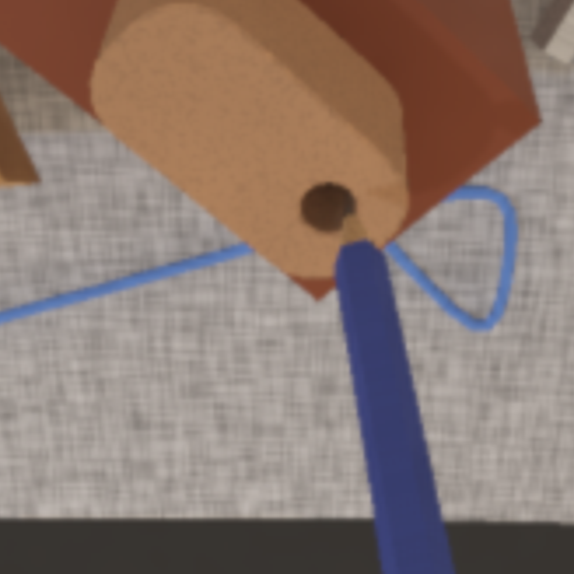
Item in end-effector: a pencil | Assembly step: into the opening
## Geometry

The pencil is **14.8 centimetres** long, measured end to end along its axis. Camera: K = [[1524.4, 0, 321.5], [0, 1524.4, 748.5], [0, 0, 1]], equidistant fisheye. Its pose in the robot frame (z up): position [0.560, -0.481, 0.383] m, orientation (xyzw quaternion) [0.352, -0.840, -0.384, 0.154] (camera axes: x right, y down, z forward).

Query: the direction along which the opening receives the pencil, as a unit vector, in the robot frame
[0.00, 0.00, -1.00]

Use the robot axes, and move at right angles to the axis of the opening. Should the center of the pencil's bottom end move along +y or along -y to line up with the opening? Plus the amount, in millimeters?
+y, 4.6 mm

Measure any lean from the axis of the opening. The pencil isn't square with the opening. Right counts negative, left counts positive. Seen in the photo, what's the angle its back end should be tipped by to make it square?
5°

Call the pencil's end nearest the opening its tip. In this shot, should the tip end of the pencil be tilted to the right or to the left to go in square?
It should be tilted to the right.

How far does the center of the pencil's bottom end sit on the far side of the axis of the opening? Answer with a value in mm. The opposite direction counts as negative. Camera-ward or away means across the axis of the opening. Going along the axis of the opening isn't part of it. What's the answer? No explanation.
-3.4

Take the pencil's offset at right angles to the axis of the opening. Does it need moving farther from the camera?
Yes.

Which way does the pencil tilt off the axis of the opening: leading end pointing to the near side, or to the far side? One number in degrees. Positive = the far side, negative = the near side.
0

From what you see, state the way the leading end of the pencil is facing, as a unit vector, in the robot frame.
[0.06, 0.07, -1.00]
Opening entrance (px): [328, 209]
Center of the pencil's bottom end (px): [349, 208]
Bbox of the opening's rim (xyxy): [300, 184, 357, 233]
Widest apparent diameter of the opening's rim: 58 px
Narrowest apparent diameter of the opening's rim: 49 px
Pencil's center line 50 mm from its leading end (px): [384, 389]
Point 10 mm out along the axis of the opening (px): [328, 239]
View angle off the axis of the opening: 29 deg
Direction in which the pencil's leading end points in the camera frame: [-0.08, -0.75, 0.66]
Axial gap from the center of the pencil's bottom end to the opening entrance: 5.8 mm
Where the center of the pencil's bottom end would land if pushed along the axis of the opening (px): [348, 191]
